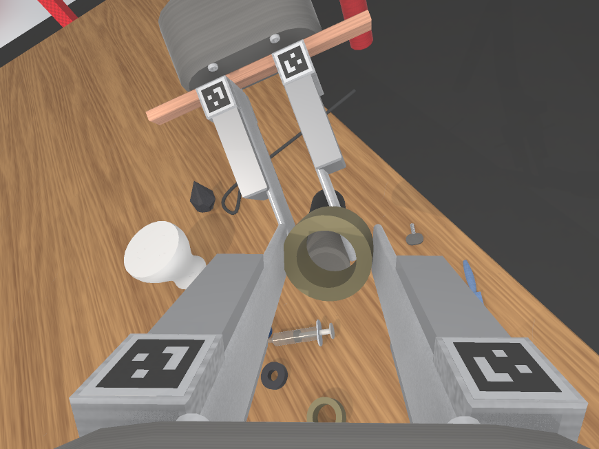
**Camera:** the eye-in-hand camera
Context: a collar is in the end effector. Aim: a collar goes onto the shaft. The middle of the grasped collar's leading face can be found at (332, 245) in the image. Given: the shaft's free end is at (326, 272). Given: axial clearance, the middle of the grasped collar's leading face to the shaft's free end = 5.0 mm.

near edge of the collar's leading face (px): (333, 206)
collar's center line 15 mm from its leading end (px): (327, 256)
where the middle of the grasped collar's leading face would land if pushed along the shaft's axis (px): (332, 242)
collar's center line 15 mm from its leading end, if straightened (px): (333, 257)
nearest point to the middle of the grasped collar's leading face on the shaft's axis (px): (325, 276)

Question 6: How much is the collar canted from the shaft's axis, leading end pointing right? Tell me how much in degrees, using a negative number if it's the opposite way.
+9

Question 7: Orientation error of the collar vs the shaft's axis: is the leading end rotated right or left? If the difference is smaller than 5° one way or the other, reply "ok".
right

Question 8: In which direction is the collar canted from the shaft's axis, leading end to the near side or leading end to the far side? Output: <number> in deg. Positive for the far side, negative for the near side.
+1

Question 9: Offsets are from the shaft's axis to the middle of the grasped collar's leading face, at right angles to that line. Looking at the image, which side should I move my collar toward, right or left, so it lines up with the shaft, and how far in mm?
Left, 3 mm

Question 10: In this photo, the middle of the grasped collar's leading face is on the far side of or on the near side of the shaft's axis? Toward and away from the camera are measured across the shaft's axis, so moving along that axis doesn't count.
near side
